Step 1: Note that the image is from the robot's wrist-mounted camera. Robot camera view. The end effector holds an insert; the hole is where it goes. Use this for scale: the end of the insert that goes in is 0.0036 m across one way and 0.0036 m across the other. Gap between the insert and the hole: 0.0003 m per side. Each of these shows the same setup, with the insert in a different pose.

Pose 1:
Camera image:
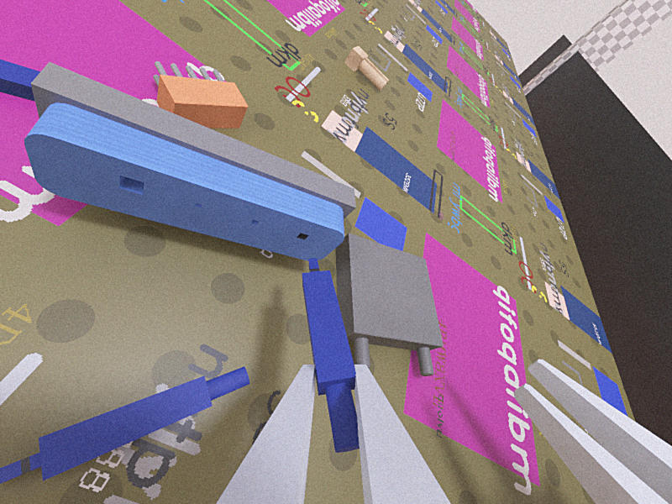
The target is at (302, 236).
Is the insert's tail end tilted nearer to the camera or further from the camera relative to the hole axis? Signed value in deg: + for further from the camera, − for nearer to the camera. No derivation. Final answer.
-20

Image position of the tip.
(312, 259)

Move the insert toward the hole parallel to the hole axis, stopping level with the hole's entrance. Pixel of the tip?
(312, 236)

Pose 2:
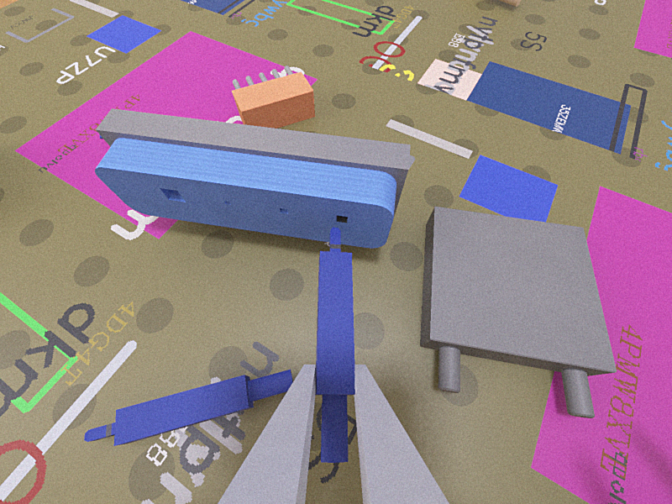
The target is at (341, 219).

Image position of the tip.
(334, 228)

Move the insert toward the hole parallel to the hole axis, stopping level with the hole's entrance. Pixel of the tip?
(336, 223)

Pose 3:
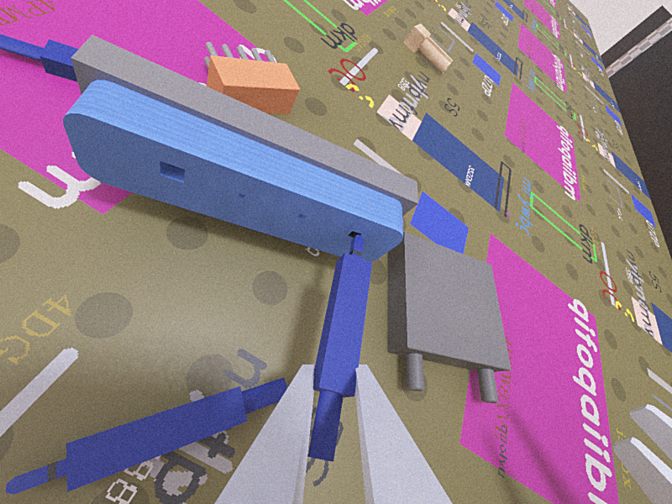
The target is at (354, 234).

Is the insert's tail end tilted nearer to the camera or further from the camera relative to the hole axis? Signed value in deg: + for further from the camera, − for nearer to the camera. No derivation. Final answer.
-3

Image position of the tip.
(358, 236)

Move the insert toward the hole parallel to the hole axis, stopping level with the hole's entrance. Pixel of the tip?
(358, 234)

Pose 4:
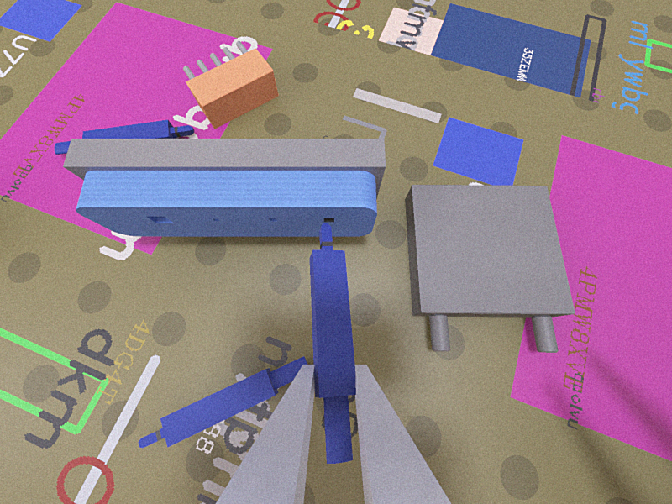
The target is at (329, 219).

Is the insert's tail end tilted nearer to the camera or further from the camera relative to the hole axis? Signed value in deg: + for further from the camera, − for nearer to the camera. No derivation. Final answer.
-6

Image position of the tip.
(324, 224)

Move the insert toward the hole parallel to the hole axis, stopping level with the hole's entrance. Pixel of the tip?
(325, 212)

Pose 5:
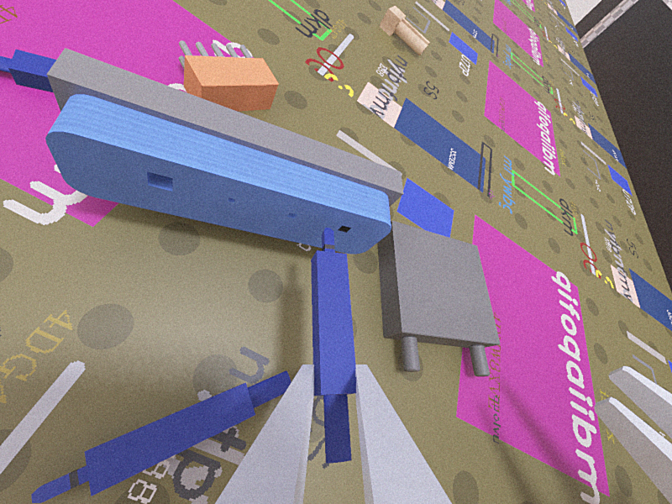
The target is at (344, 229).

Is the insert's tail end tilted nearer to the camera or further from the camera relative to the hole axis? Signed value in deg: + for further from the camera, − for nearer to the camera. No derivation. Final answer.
0

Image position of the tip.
(327, 229)

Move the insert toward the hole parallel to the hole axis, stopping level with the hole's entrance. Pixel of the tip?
(327, 219)

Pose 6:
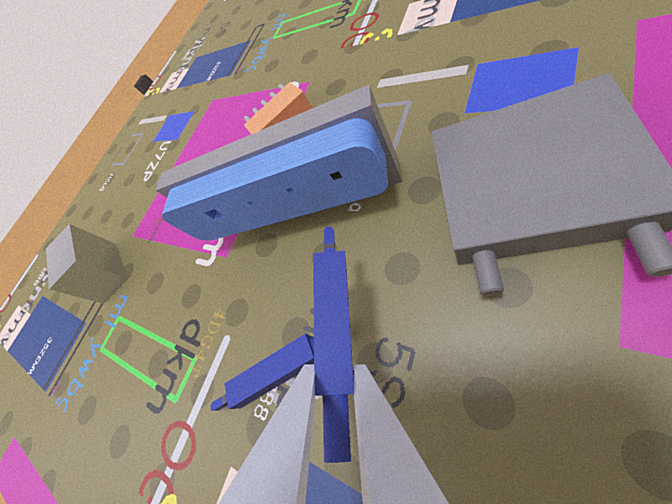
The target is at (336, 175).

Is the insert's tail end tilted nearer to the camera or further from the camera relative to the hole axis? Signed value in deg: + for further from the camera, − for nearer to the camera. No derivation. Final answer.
1

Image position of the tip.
(329, 228)

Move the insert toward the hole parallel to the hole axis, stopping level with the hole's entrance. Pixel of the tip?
(329, 177)

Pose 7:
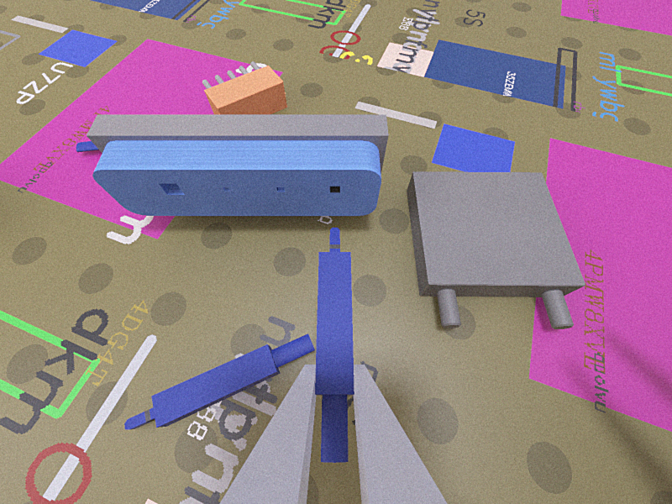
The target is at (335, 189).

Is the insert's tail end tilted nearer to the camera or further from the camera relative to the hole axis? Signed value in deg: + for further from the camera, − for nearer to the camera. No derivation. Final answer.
0

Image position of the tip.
(334, 228)

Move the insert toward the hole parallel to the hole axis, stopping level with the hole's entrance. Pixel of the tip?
(335, 189)
